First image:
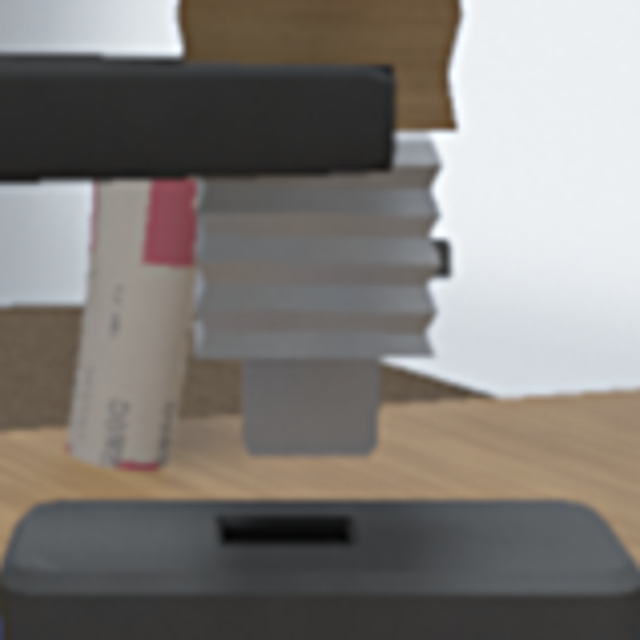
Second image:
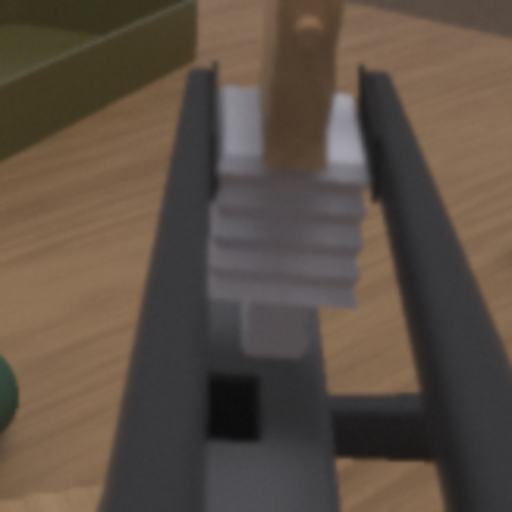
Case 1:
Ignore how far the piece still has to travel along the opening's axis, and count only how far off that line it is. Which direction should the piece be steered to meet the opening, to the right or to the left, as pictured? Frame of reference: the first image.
It should be steered to the left.
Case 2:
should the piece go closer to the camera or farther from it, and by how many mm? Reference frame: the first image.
farther from the camera, 4.2 mm
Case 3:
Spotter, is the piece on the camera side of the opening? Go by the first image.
Yes
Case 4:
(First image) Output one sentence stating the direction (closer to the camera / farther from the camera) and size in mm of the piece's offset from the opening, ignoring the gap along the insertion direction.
The piece is 4.2 mm closer to the camera.
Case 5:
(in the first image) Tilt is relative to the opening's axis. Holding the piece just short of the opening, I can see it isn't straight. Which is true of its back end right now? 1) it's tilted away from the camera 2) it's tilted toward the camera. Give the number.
2
